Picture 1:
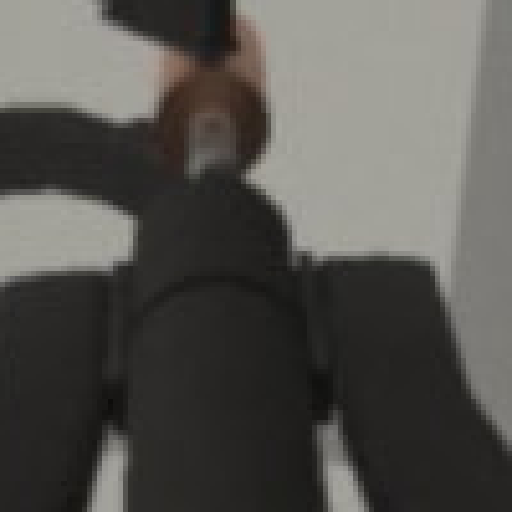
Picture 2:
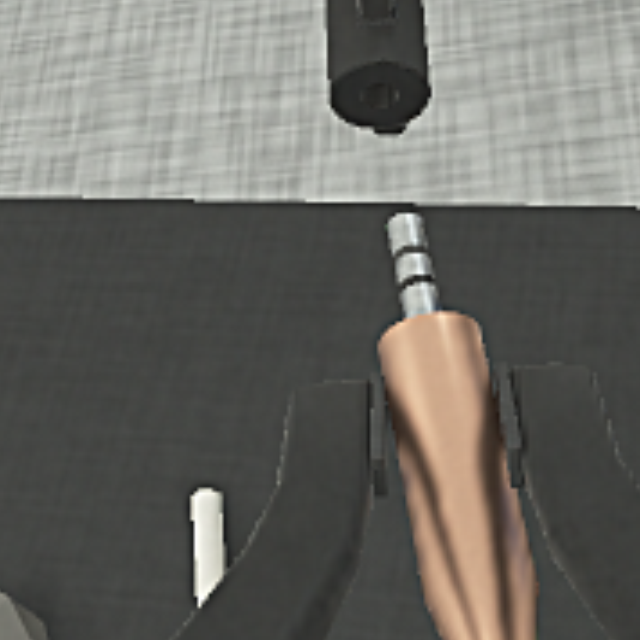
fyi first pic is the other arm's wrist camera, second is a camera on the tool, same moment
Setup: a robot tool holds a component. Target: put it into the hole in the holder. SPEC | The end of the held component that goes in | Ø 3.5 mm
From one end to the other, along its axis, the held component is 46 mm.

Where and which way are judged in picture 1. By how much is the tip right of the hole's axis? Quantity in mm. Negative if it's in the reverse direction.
0.4
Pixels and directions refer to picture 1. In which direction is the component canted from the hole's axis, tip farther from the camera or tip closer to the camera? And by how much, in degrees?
6° closer
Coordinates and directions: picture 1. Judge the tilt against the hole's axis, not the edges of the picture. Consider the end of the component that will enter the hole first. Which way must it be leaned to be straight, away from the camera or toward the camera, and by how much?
Away from the camera, 6°
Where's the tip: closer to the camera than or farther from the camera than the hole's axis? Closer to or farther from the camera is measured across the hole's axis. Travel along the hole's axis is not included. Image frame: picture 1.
farther
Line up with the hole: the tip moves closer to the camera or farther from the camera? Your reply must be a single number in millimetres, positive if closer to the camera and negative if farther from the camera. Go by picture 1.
1.6
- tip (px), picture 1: (212, 176)
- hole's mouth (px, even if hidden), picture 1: (211, 247)
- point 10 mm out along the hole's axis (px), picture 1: (208, 188)
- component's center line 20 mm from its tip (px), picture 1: (212, 108)
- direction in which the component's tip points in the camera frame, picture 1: [-0.04, 0.29, -0.96]
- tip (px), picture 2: (403, 219)
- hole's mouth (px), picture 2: (379, 96)
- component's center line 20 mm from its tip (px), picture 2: (440, 396)
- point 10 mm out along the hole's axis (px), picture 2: (384, 171)
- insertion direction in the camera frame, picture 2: [-0.03, -0.84, 0.54]
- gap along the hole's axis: 15.9 mm
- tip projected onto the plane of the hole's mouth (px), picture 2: (394, 96)
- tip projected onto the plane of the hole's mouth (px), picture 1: (218, 268)
